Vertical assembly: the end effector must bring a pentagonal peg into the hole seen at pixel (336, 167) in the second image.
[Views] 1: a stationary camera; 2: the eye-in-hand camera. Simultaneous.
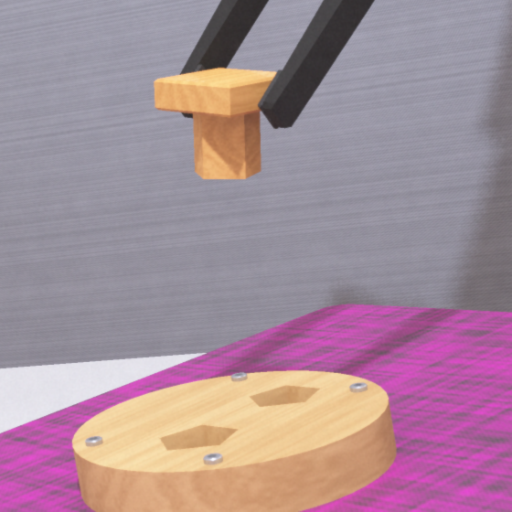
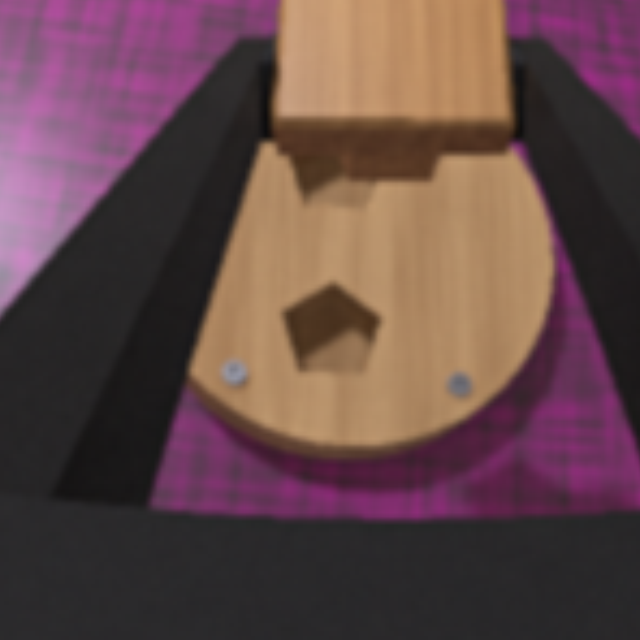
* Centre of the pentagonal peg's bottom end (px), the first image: (226, 173)
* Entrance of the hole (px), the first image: (197, 436)
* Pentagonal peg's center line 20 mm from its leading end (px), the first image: (225, 118)
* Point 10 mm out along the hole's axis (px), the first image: (192, 408)
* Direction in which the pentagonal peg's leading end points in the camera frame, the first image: [0.05, 0.98, 0.18]
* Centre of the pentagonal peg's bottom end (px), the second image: (389, 132)
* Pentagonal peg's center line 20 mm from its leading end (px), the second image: (391, 75)
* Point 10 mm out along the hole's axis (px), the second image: (340, 150)
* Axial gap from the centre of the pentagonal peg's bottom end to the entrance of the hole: 85 mm
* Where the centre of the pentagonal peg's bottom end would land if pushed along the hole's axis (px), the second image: (333, 293)
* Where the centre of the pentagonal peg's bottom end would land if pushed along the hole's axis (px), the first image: (265, 404)

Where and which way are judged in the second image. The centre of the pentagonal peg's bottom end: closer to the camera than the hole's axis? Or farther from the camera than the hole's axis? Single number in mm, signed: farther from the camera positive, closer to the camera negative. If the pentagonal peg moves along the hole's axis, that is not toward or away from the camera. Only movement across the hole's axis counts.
-36

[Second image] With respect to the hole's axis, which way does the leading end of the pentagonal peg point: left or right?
Right

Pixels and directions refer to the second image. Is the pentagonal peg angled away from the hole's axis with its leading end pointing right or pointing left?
Right

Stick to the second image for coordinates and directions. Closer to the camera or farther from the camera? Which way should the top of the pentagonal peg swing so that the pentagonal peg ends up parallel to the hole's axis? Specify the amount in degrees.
4 deg farther

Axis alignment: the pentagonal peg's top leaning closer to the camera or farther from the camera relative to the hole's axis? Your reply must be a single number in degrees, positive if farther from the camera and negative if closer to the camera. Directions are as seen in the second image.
-4

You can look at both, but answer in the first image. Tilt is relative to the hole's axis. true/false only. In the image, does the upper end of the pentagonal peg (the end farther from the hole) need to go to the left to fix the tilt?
true

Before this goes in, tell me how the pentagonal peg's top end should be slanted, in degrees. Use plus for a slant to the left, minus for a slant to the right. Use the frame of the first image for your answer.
+8°
